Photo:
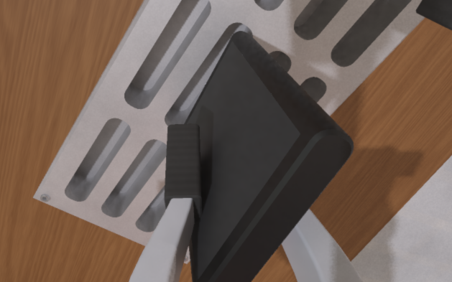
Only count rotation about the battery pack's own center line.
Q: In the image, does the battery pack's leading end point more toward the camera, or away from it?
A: Away

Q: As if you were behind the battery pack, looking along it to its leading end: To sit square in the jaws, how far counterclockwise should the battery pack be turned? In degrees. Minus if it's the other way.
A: 29

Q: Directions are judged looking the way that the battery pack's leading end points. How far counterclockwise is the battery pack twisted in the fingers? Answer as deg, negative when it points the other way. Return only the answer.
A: -29

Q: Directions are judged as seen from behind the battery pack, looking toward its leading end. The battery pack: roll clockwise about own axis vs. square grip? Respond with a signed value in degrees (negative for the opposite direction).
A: 29

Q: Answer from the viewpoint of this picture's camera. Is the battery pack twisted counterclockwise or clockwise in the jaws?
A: Clockwise
